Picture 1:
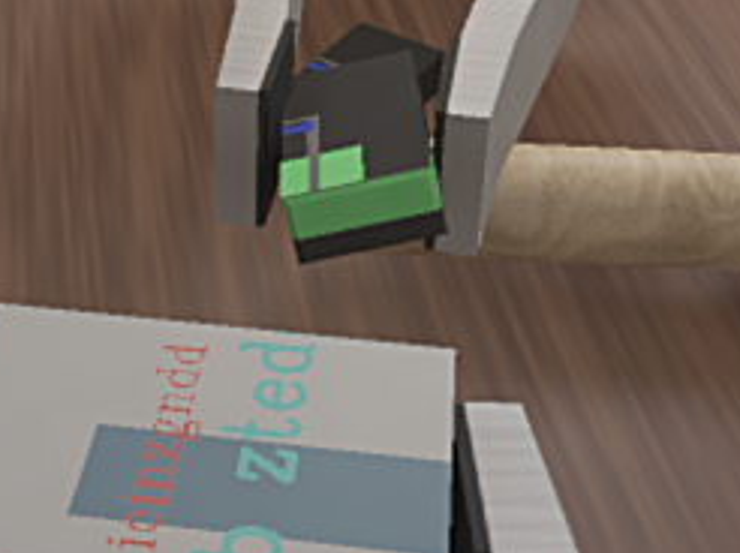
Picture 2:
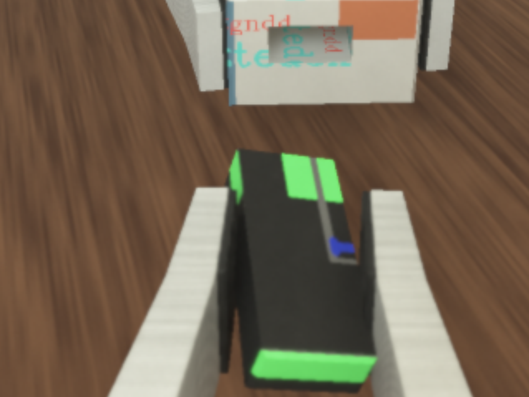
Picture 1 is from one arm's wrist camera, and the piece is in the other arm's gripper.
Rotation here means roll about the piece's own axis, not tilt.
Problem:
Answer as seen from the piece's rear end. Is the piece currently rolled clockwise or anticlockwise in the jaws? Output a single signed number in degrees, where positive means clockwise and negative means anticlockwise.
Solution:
17
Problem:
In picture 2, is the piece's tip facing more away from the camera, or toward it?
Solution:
Away
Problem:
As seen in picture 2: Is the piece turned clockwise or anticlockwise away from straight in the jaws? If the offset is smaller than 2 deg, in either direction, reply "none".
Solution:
Clockwise
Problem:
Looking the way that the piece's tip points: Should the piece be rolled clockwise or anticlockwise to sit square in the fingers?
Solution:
Anticlockwise
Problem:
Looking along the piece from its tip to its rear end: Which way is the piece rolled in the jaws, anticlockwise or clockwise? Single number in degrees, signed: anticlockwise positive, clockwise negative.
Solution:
17
